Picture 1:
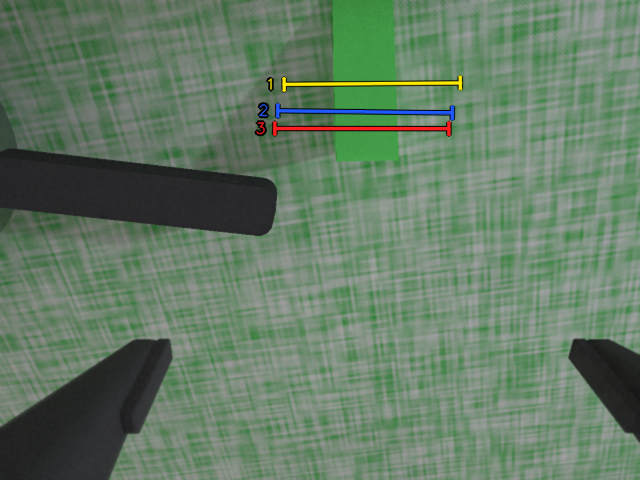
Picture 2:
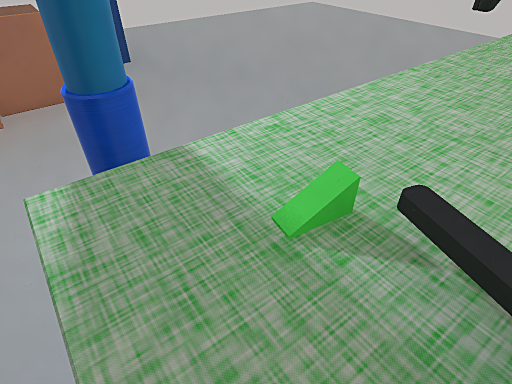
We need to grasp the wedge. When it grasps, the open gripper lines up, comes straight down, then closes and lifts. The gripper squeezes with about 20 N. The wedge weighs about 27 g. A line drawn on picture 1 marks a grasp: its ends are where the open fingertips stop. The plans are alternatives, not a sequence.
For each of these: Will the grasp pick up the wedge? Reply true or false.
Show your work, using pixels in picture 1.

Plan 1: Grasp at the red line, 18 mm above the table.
Open fingertips: (274, 128) and (448, 128)
Way in: clear.
The fingers overlap it by 15 mm from their tips.
Width at the pads: 24 mm
Once gripped, the pads press on it head-on.
Weight: about 27 g
Center of mass: (363, 97), 12 mm horizontally from the middle of where it's gripped
The pads can hold that.
Answer: true

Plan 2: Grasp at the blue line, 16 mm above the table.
Open fingertips: (277, 110) and (452, 112)
Way in: clear.
The fingers overlap it by 13 mm from their tips.
Width at the pads: 24 mm
Once gripped, the pads press on it head-on.
Weight: about 27 g
Center of mass: (363, 97), 5 mm horizontally from the middle of where it's gripped
The pads can hold that.
Answer: true
